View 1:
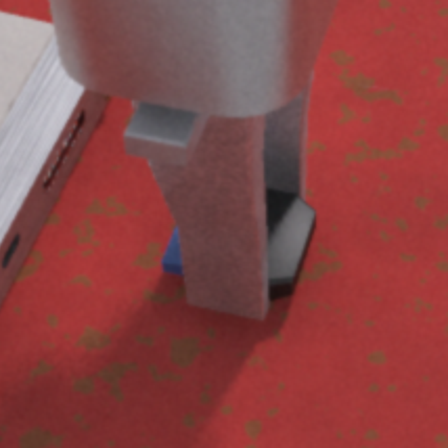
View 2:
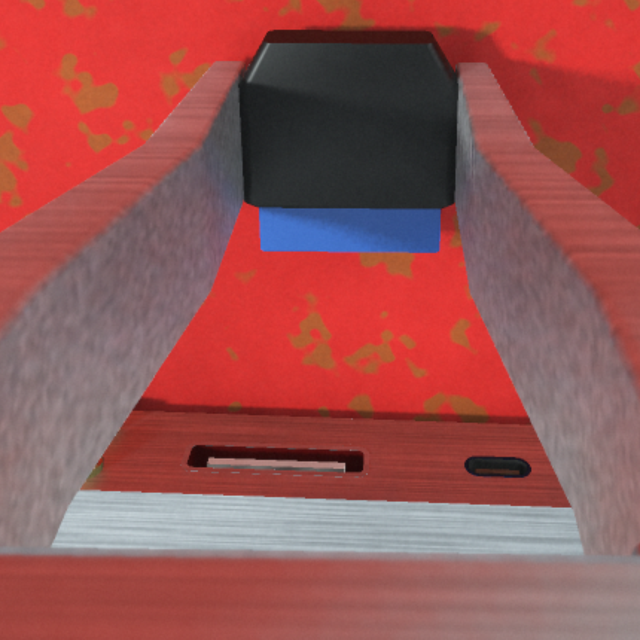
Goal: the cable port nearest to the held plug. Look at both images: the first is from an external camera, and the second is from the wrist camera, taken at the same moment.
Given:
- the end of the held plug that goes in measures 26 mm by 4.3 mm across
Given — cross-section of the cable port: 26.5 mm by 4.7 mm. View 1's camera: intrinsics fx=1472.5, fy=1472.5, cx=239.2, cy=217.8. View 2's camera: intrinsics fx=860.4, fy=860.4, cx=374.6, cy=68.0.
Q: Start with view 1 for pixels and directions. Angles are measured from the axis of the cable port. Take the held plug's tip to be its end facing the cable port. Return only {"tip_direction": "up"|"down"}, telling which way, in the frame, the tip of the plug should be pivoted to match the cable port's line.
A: {"tip_direction": "up"}
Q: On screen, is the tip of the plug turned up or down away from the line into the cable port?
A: down
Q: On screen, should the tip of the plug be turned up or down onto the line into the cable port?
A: up
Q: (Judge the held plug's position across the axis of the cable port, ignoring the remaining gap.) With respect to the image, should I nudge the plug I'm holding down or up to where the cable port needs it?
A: up
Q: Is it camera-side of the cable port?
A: Yes.
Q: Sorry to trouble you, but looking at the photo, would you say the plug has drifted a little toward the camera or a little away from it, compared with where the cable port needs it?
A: toward
